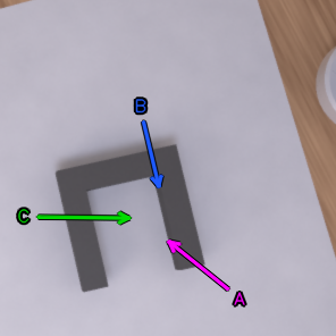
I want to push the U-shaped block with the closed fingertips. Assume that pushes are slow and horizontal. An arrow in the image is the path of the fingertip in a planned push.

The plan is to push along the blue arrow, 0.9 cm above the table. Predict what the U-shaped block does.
It slides, and turns clockwise by about 20° (seen from above).

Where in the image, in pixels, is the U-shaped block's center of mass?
[126, 207]

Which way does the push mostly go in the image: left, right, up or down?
down

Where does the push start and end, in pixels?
From [143, 122] to [158, 186]
